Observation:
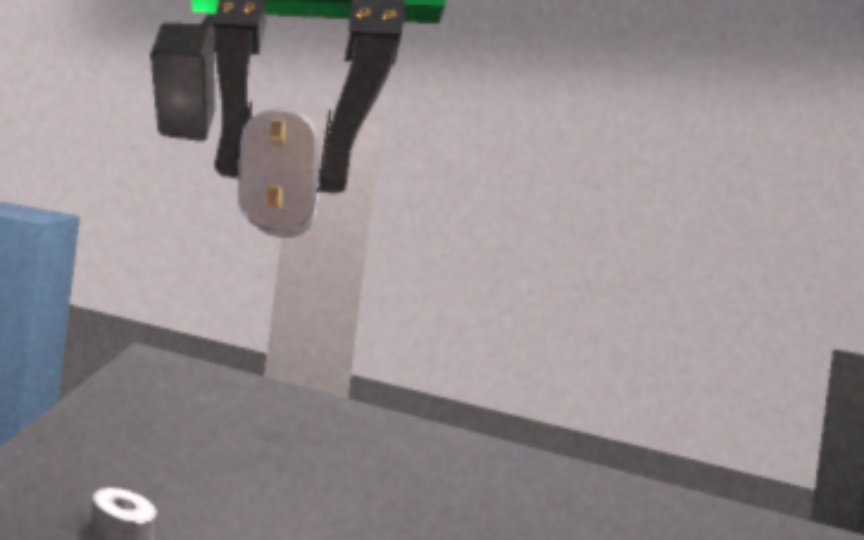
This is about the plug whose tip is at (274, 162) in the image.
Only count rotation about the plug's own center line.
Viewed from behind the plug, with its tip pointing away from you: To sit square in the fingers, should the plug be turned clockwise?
no
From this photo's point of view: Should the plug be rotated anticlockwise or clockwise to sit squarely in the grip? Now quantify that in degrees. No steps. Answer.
clockwise, 5 degrees
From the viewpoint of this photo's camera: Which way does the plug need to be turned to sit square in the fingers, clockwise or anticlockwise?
clockwise
